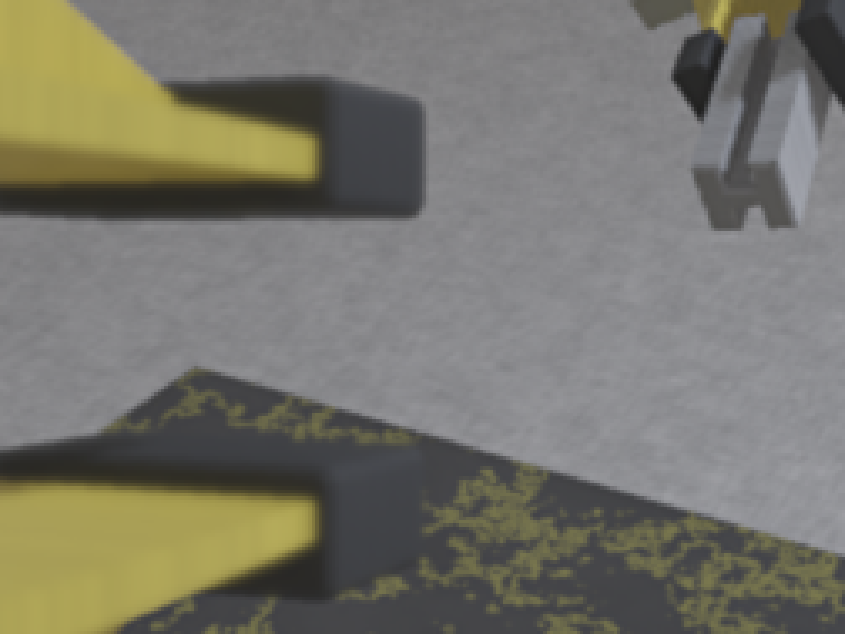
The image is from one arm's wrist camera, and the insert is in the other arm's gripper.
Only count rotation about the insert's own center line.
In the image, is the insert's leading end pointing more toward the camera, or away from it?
Toward

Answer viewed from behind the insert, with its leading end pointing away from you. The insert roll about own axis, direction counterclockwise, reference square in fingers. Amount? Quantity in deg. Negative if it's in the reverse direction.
16

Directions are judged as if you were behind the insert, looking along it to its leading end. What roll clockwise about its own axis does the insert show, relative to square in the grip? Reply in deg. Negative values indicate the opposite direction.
-16

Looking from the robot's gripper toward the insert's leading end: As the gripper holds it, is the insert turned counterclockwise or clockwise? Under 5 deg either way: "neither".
Counterclockwise

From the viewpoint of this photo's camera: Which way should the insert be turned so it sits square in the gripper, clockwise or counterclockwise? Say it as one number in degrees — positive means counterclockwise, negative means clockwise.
16
